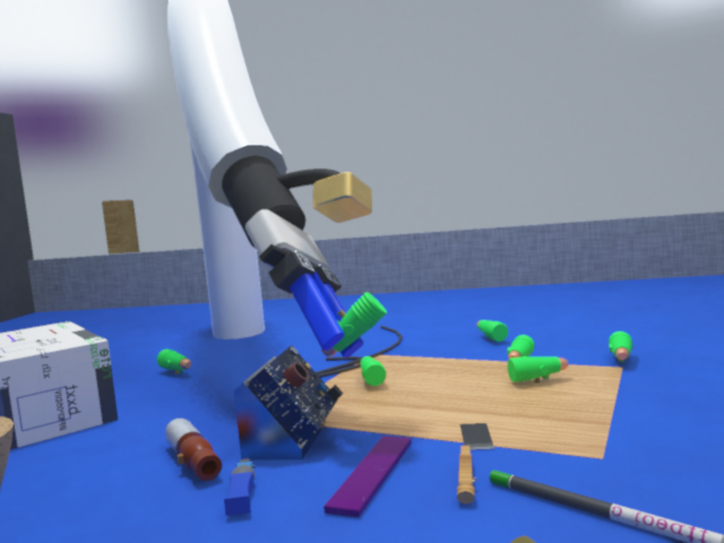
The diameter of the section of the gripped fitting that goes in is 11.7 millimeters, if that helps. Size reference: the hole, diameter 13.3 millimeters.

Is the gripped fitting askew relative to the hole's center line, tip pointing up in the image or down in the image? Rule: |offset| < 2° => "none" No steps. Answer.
Down
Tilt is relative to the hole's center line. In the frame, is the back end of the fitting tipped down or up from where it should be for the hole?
up
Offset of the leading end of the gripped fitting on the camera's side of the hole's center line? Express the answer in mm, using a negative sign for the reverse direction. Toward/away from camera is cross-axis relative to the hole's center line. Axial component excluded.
1.3
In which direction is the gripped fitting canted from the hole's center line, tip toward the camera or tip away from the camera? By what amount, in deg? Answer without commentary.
Toward, 6°
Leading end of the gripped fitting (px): (324, 353)
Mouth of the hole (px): (301, 370)
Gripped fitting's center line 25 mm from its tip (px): (348, 330)
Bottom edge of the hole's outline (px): (306, 377)
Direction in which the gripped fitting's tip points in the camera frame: [-0.71, 0.70, 0.12]
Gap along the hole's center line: 24.4 mm
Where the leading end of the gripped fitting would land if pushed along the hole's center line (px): (302, 372)
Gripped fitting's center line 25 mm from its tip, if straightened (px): (348, 332)
